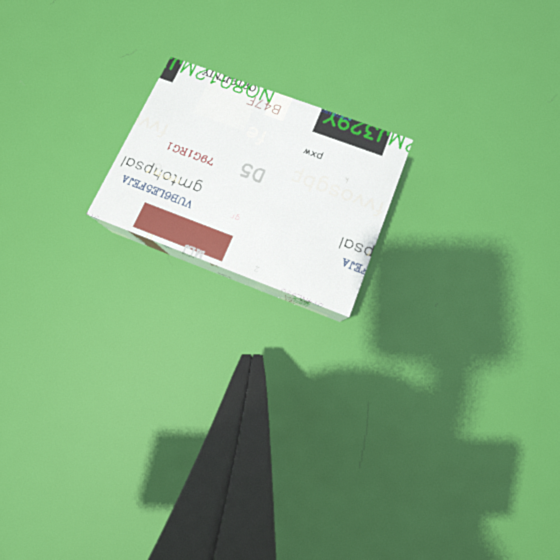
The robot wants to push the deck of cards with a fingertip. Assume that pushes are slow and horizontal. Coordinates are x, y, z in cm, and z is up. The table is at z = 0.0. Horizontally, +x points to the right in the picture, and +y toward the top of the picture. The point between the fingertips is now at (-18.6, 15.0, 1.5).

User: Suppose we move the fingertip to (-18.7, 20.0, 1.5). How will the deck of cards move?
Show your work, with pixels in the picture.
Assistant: The push goes from (252, 367) to (250, 223).
In the picture, it goes mostly up.
The center of mass is at (254, 188). Projected to the push's height, it's at (253, 182).
The push's line passes through the center of mass.
Pushing up, through the center of mass, slides it with almost no turn.
Answer: It slides along with almost no turn.

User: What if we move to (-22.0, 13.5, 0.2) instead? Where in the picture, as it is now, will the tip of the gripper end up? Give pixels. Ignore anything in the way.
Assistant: (161, 409)

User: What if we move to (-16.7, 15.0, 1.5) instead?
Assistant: (309, 367)

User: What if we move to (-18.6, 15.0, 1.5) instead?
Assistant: (252, 365)
